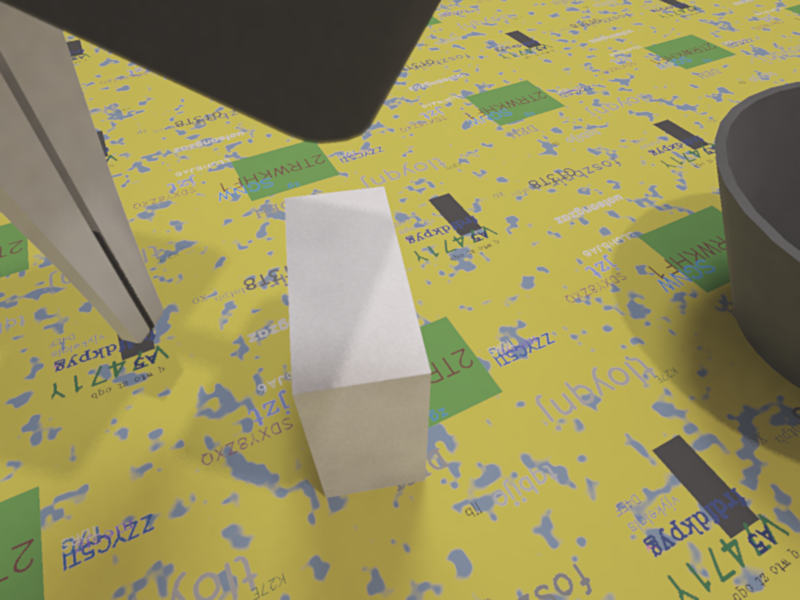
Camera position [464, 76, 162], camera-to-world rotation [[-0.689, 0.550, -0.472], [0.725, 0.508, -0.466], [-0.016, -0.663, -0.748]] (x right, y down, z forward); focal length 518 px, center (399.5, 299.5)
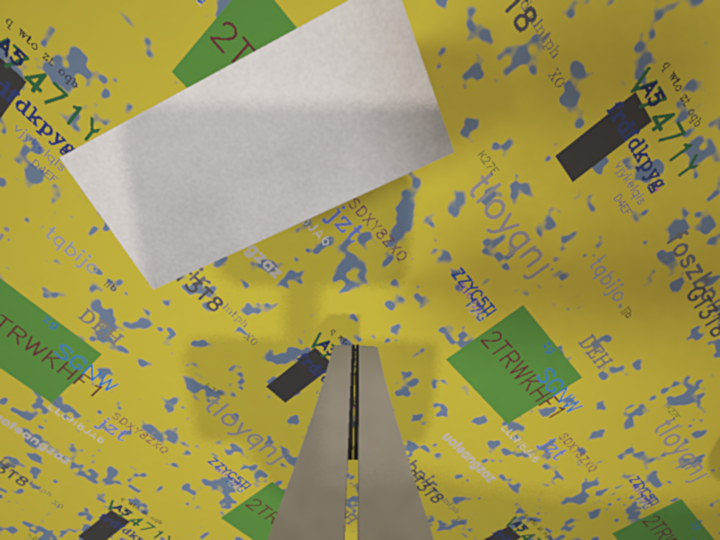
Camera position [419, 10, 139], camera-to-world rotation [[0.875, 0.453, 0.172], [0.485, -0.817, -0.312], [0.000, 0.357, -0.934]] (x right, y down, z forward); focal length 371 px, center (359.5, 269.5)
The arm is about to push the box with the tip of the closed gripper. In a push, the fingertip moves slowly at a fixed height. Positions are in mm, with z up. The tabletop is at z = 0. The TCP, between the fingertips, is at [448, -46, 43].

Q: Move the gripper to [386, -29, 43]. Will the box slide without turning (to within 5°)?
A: No.

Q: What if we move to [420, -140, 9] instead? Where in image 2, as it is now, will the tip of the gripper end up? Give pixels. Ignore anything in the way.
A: [203, 437]

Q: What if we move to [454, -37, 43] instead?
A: [388, 337]
